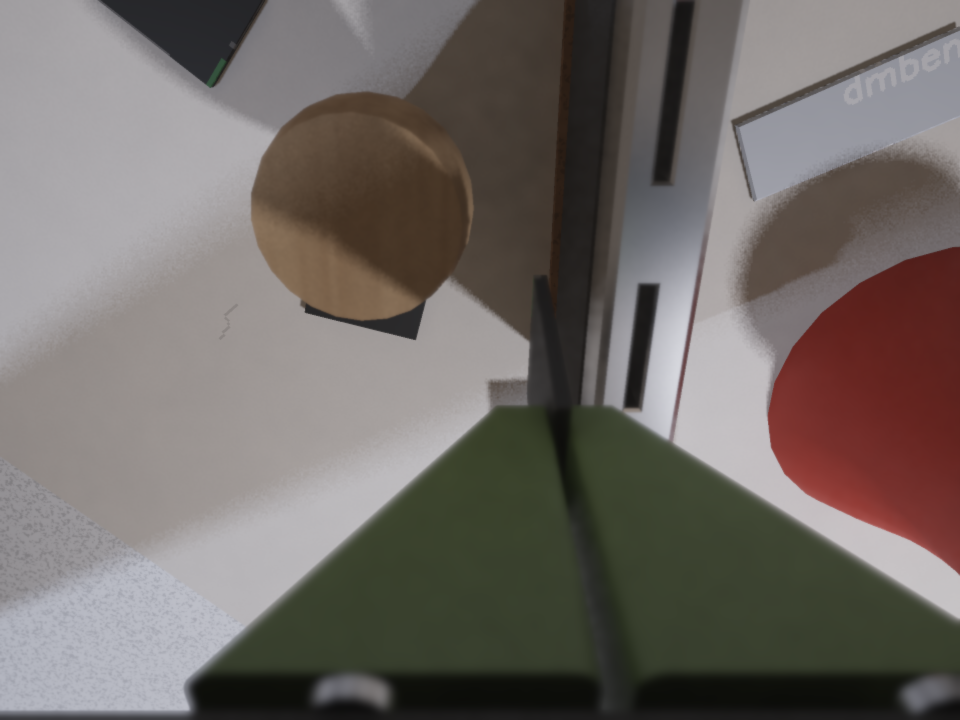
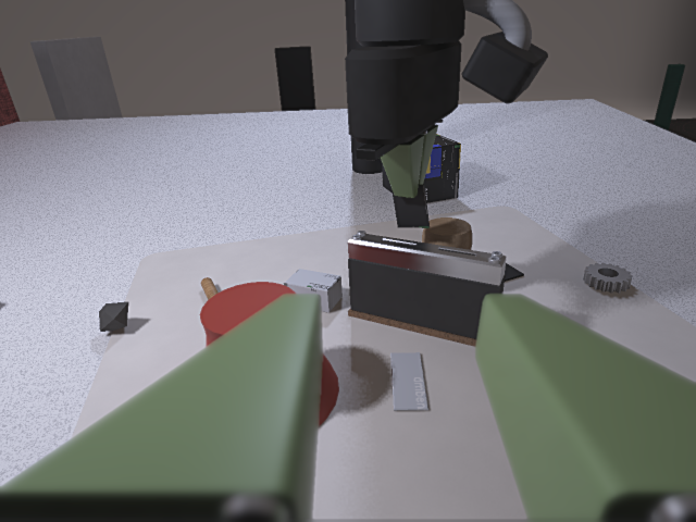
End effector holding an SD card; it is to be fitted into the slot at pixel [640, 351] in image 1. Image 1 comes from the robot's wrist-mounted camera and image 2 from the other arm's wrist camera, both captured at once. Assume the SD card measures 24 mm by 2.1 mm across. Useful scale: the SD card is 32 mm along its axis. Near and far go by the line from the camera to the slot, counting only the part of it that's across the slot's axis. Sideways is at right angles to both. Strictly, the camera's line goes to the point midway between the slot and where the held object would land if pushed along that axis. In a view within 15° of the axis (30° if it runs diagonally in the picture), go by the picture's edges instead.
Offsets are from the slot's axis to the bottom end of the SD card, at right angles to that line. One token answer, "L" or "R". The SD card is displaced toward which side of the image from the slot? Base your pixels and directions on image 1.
L

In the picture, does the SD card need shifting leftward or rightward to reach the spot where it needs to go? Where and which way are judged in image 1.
It needs shifting rightward.

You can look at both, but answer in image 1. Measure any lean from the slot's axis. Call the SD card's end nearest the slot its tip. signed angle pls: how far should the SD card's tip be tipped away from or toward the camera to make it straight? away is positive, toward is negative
+8°

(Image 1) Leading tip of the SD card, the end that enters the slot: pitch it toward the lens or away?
Away

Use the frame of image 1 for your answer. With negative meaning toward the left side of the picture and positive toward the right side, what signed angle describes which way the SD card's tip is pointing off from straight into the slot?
+3°

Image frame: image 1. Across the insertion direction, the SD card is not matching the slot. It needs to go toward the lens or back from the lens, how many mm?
Back from the lens, 11.1 mm.

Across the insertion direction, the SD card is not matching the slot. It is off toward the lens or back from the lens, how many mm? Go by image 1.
Toward the lens, 11.1 mm.

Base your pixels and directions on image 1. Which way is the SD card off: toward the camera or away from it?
Toward the camera, 11.1 mm.
